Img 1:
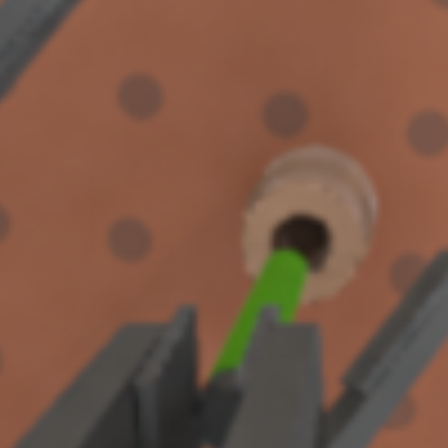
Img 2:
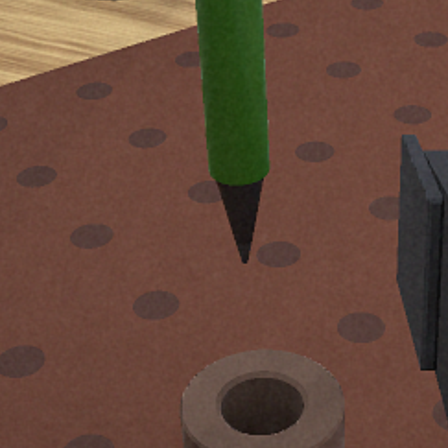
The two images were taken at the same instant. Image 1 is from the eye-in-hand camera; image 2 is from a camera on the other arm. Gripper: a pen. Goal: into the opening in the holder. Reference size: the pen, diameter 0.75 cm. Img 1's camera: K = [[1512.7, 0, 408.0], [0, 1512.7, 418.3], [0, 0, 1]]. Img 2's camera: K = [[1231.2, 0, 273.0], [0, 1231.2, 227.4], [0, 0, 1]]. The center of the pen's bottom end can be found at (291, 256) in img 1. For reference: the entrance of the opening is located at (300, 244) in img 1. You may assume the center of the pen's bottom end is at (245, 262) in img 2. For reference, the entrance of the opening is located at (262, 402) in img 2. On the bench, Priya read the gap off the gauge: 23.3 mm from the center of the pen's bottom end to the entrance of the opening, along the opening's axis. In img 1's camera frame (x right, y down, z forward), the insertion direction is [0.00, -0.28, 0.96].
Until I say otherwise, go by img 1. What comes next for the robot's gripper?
Shift the pen 1.9 mm down in the image. Then guide it straight in.
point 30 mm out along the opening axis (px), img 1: (288, 274)
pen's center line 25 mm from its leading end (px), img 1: (280, 284)
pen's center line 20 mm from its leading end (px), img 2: (236, 128)
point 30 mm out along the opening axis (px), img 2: (251, 226)
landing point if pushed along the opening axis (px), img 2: (253, 394)
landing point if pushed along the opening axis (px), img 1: (300, 234)
